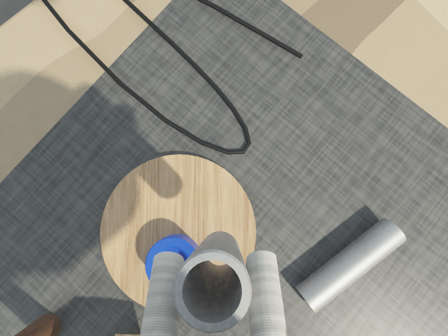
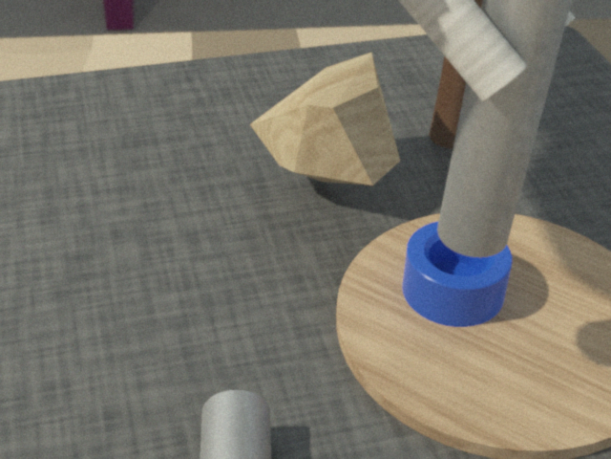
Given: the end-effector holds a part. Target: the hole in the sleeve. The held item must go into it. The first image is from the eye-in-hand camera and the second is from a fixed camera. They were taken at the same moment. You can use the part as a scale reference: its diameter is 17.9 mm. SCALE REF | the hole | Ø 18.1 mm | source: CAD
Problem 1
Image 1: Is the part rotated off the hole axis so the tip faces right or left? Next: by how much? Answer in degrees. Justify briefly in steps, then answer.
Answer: Tip at (219, 250)
50 mm back along its center line: (215, 272)
If it were straight, that would be at (215, 279)
The difference has a component of 0.2 px left
At about 3.37 px/mm, that's 0.2 / 3.37 = 0.1 mm
Its tail end leans asin(0.1 / 50) = 0° that way
Answer: 0°
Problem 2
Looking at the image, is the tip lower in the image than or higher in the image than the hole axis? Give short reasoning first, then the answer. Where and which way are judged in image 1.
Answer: Tip at (219, 250), hole at (171, 264)
Gap along the axis ≈ 33.6 mm
Pushed straight in, it lands at (221, 240)
Its miss has a component of 24.0 px up in the image
Scale that way ≈ 1.76 px/mm
Offset = 24.0 / 1.76 = 13.6 mm
Answer: Higher
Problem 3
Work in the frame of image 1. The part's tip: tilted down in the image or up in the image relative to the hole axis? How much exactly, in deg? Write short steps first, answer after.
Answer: Tip at (219, 250)
50 mm back along its center line: (215, 272)
If it were straight, that would be at (215, 279)
The difference has a component of 7.4 px up in the image
At about 3.5 px/mm, that's 7.4 / 3.5 = 2.1 mm
Its tail end leans asin(2.1 / 50) = 2° that way, so its tip points down in the image
Answer: Down, 2°
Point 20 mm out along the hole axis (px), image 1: (164, 273)
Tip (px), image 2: (472, 233)
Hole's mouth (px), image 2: (459, 252)
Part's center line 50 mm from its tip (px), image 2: (512, 62)
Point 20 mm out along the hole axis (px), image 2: (468, 199)
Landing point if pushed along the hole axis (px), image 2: (456, 327)
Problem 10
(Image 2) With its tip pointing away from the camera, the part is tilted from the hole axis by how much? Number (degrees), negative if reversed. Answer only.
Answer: +1
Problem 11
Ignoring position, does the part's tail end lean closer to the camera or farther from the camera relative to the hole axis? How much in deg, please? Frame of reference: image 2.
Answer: Closer, 1°
